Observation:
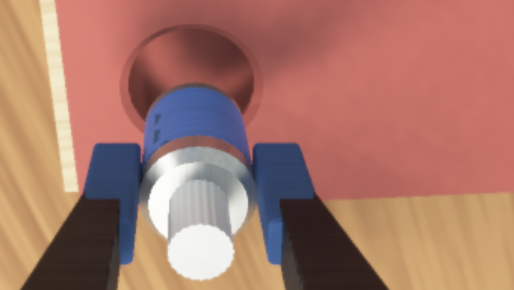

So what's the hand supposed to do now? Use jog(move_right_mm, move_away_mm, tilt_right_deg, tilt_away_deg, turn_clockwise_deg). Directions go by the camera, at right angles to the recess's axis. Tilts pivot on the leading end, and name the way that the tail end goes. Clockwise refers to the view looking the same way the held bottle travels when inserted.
jog(-0.3, -4.4, 0, 3, 0)
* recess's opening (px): x=191, y=89
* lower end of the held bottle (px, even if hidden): x=194, y=122
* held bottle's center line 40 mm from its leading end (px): x=200, y=248
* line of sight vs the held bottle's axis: 32°
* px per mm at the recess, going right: 4.1
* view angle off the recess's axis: 32°
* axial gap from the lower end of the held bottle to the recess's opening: 7.5 mm
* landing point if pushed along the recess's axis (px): x=193, y=104
